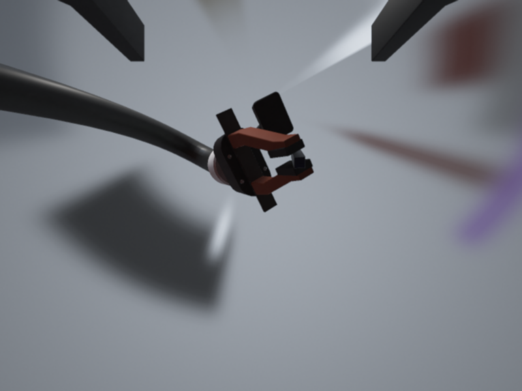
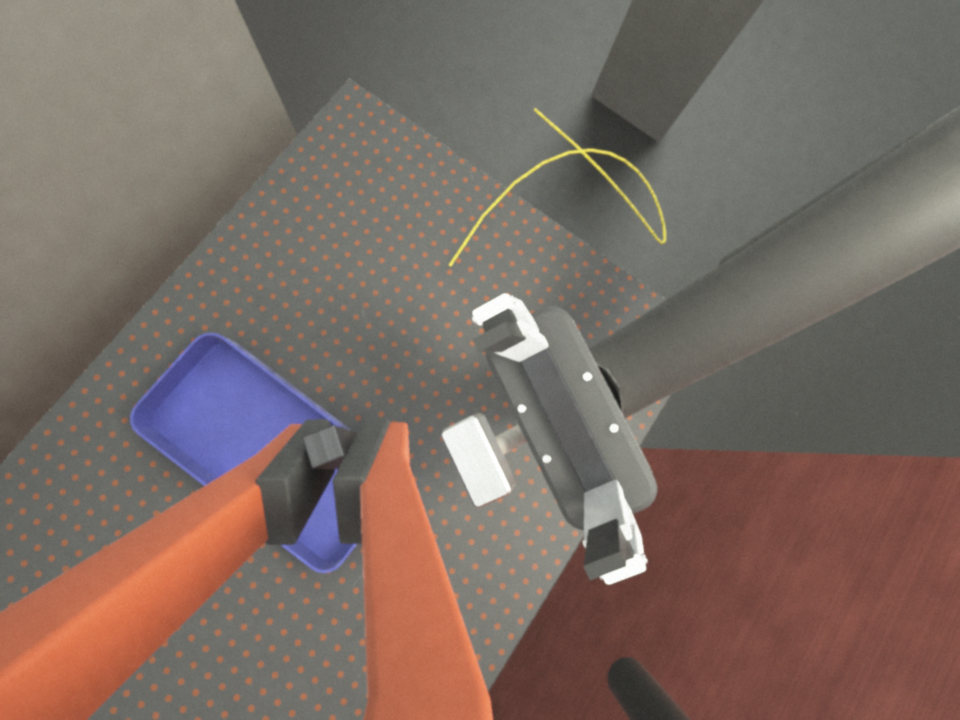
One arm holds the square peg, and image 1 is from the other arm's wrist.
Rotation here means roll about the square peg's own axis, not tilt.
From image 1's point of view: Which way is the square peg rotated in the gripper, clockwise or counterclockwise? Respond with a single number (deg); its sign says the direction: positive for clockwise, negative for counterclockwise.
21
